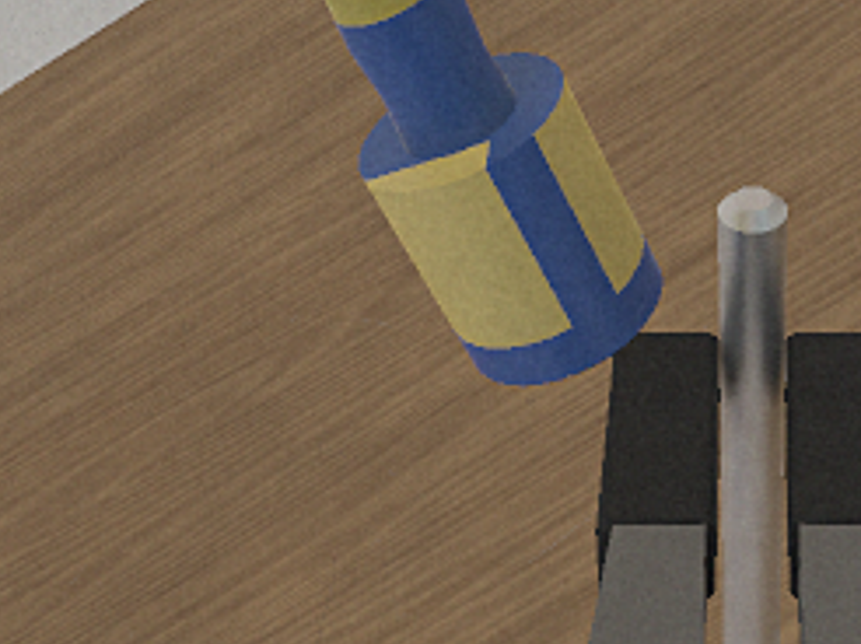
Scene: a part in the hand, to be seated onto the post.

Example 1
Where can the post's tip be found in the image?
(752, 198)
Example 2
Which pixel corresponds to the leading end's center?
(568, 316)
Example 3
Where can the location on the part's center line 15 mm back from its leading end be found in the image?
(471, 140)
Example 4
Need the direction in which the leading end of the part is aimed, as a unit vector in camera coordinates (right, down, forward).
[0.35, 0.72, 0.61]
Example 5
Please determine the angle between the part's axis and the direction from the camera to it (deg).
57
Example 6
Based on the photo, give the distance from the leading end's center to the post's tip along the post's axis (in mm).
5
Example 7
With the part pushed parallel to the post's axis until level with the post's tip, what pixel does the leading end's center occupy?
(572, 368)
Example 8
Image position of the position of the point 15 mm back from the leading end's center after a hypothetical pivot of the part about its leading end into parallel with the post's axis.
(553, 136)
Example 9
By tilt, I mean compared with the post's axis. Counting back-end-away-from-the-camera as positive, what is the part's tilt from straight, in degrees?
5 degrees
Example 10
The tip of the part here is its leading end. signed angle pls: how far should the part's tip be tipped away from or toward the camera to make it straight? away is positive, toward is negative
+5°
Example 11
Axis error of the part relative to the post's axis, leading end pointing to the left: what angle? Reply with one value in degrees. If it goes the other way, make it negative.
-20
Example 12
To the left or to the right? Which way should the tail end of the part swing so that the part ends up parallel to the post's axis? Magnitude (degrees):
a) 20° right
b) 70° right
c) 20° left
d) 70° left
a
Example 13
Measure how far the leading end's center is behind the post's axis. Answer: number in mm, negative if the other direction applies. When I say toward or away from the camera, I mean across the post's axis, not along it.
-18
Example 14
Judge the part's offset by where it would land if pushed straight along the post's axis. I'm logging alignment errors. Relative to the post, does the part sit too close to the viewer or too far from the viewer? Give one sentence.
It sits too close to the viewer.
